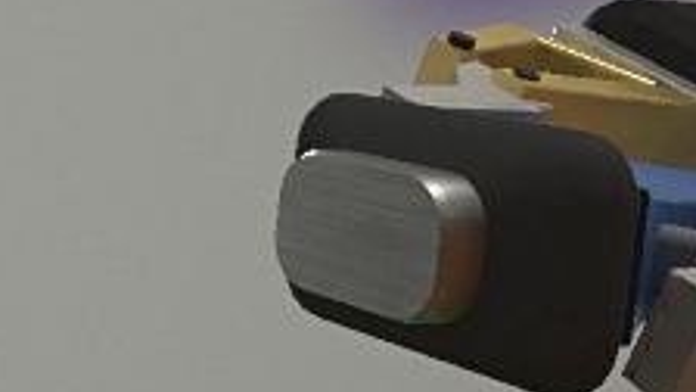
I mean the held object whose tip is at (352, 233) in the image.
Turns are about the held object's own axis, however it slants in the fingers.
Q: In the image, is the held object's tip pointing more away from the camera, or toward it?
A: Toward
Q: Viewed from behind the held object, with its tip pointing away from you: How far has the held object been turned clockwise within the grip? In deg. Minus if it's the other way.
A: 19
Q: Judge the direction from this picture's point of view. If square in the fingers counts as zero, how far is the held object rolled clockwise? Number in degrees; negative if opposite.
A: -19
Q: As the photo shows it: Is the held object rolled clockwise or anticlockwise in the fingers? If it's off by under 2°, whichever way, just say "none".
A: Anticlockwise
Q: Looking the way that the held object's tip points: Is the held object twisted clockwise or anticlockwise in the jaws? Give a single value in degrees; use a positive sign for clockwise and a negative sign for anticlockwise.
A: 19
